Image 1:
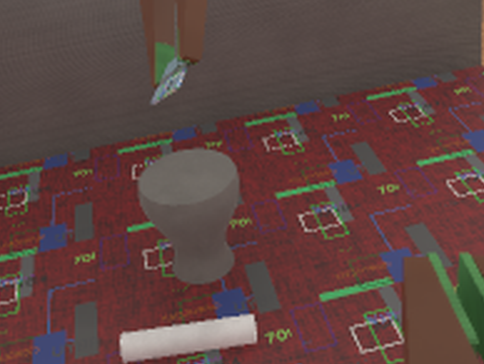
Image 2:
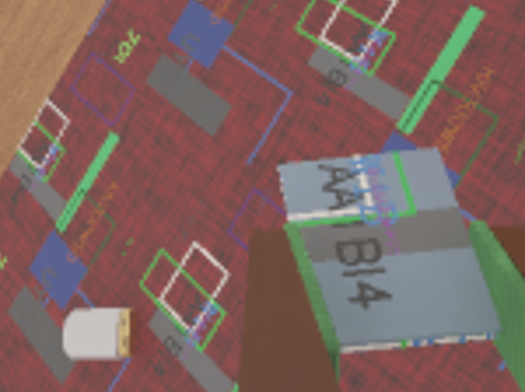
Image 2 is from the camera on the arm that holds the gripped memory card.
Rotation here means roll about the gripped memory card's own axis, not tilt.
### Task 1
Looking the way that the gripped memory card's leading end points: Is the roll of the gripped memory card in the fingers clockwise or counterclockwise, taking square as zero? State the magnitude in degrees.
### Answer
Counterclockwise, 8°
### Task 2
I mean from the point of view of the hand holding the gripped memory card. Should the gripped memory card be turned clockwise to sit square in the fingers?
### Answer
Yes
